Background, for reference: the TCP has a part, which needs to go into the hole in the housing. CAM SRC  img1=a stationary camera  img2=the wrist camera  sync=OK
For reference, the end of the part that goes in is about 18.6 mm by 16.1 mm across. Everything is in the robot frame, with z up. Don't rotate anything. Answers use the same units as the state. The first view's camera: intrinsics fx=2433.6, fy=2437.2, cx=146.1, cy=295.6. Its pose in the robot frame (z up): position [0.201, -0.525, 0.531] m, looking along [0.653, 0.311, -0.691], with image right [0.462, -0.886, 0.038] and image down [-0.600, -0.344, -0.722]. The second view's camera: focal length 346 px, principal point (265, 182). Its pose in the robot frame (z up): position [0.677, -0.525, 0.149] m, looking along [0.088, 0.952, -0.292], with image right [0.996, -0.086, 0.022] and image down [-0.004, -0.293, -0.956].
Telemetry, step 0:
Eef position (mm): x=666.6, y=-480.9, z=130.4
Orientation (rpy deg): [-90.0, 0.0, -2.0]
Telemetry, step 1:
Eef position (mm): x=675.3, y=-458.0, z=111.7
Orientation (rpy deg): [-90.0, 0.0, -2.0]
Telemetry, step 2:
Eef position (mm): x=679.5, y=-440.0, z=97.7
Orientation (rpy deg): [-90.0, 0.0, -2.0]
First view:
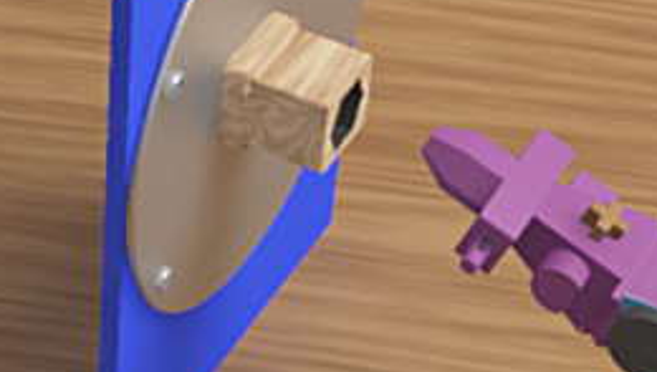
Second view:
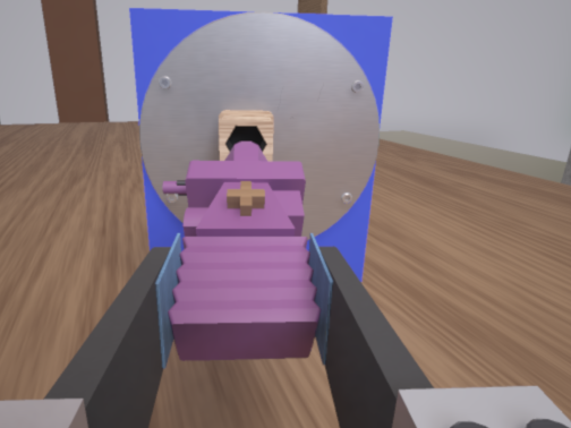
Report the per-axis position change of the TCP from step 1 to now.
x=4.2, y=18.0, z=-14.0
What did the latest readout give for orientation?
[-90.0, 0.0, -2.0]
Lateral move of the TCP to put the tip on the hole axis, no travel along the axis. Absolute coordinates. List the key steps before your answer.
Now at x=679.5, y=-440.0, z=97.7
Move by x=-0.1, y=0.0, z=-2.4
x: 679.5 - 0.1 = 679.4
y: -440.0 + 0.0 = -440.0
z: 97.7 - 2.4 = 95.3
Answer: x=679.4, y=-440.0, z=95.3
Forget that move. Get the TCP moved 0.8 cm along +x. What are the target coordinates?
x=687.5, y=-440.0, z=97.7
